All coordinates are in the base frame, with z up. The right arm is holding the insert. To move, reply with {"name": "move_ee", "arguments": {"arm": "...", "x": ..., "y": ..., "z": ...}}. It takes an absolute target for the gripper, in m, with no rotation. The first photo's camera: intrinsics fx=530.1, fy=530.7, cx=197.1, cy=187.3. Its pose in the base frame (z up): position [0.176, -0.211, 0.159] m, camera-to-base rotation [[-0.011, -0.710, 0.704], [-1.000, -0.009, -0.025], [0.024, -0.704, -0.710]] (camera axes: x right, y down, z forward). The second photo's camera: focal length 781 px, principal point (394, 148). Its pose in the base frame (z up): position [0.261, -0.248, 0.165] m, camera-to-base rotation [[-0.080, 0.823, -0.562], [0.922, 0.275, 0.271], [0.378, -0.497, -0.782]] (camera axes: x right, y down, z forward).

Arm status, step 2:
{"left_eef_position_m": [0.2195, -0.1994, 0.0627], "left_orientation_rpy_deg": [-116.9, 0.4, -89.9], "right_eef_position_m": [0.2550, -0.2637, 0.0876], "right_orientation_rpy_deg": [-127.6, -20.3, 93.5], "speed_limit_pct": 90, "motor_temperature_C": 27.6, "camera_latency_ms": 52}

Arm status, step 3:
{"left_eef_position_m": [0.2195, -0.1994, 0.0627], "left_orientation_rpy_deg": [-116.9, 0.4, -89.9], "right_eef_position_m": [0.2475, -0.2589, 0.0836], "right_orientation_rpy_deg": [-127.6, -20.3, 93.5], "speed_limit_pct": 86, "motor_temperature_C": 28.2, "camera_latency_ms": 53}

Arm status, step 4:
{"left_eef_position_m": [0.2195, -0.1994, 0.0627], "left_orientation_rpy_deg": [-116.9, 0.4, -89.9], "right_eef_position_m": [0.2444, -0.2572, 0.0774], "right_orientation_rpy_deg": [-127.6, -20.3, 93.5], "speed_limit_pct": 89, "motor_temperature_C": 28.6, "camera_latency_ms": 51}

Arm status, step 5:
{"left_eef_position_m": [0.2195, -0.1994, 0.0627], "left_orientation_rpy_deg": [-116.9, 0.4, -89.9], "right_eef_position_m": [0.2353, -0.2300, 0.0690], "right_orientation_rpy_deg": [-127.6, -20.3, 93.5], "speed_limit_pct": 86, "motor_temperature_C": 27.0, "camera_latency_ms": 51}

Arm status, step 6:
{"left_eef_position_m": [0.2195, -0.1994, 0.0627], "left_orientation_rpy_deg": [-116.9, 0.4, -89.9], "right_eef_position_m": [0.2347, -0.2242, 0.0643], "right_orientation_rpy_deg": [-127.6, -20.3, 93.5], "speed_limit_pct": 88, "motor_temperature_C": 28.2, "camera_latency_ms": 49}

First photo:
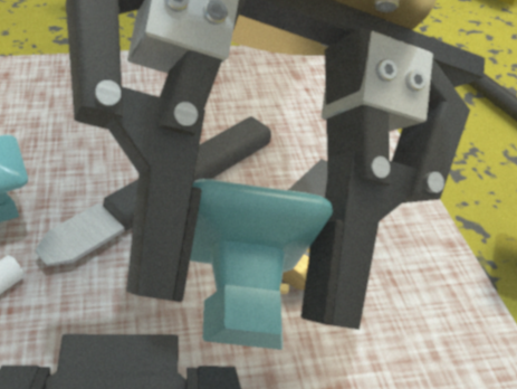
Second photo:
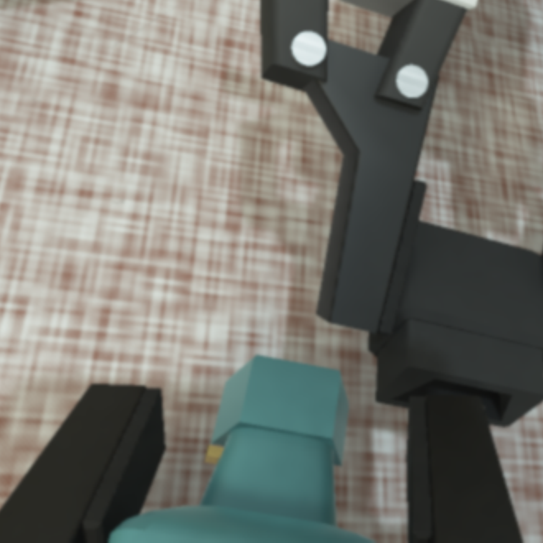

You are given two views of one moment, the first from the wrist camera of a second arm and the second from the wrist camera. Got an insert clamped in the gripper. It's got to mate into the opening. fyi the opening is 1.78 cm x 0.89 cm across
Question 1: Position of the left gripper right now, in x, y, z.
[0.2195, -0.1994, 0.0627]

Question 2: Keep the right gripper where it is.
{"name": "move_ee", "arguments": {"arm": "right", "x": 0.2347, "y": -0.2242, "z": 0.0643}}

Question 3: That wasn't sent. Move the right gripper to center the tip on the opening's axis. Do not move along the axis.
{"name": "move_ee", "arguments": {"arm": "right", "x": 0.2347, "y": -0.1995, "z": 0.0642}}

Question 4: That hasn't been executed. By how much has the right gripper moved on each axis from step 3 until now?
[-0.0128, 0.0347, -0.0193]
